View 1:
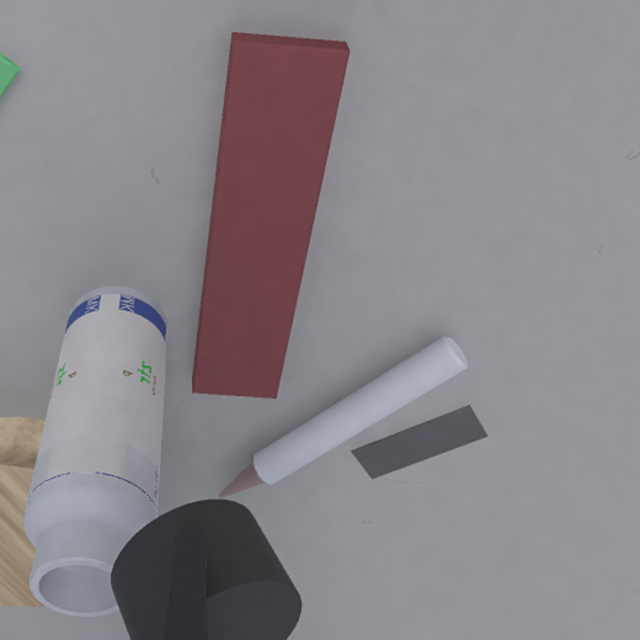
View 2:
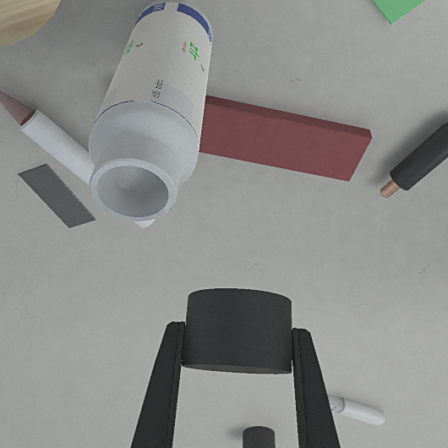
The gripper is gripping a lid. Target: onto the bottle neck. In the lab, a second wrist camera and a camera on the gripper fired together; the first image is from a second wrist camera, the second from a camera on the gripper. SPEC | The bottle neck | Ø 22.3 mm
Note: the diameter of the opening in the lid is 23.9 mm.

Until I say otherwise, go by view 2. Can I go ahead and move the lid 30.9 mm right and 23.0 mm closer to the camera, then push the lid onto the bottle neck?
Not yet. That move goes the wrong way. Swing the lid's back end 23 degrees closer to the camera, pivoting on its leading end. Shift the lid 30.9 mm left and 23.0 mm closer to the camera. Then slide it straight on.
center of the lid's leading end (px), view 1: (185, 554)
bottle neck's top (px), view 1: (81, 589)
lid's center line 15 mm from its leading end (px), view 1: (220, 629)
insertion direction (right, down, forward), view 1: [0.02, -0.60, 0.80]
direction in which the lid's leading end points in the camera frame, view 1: [-0.38, -0.53, 0.76]
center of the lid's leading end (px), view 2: (239, 299)
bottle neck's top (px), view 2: (132, 192)
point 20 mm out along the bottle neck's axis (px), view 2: (115, 256)
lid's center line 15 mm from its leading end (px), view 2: (236, 361)
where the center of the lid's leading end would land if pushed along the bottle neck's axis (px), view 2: (240, 261)
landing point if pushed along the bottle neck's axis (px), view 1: (186, 498)
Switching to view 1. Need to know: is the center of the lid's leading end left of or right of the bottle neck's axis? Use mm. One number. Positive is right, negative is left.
19.3
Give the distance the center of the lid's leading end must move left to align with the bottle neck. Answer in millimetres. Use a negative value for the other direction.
19.3
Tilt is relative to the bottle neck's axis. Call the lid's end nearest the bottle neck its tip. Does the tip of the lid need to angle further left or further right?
Further right
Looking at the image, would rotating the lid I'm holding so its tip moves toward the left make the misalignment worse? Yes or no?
Yes
